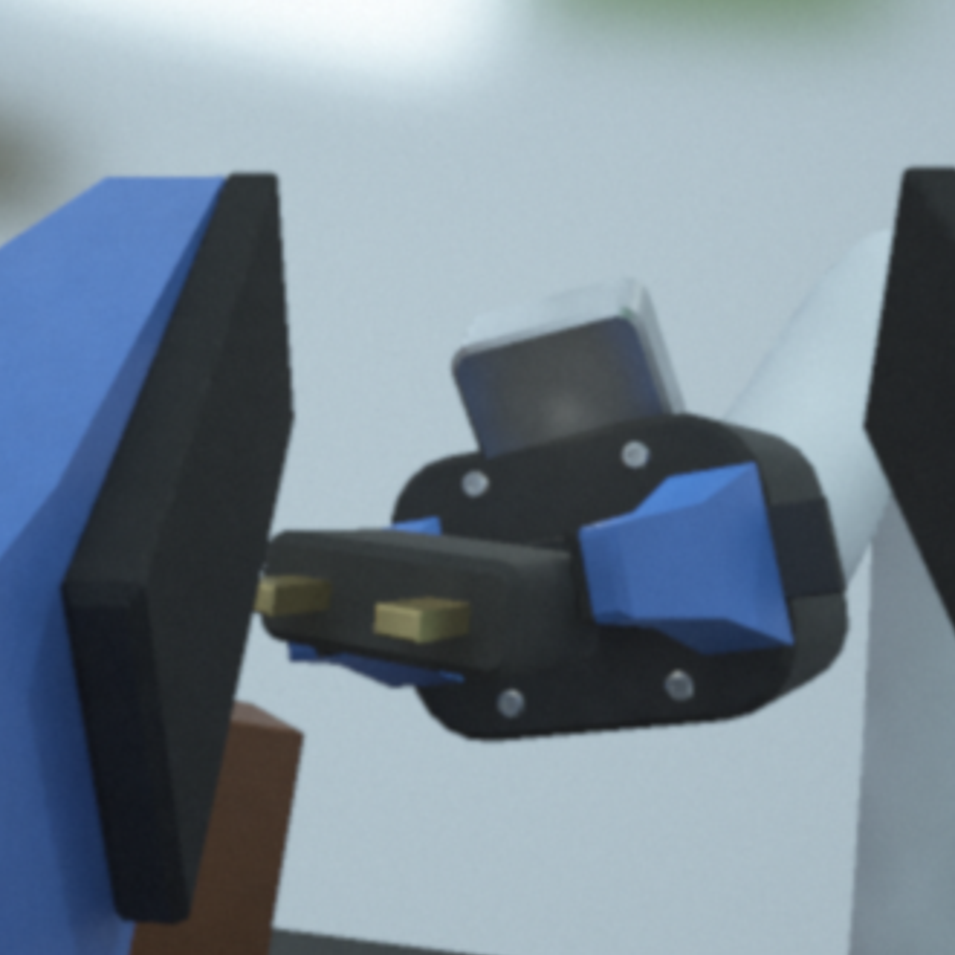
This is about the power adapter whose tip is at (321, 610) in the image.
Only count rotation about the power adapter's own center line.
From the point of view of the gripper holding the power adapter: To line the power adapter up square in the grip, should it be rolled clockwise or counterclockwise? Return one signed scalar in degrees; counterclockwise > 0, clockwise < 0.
-16

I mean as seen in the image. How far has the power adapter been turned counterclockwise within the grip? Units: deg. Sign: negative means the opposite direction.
-16

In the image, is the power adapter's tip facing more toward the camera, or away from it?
toward

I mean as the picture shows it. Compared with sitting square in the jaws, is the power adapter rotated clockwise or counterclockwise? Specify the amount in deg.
16° clockwise

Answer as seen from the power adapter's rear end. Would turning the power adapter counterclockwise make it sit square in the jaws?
no
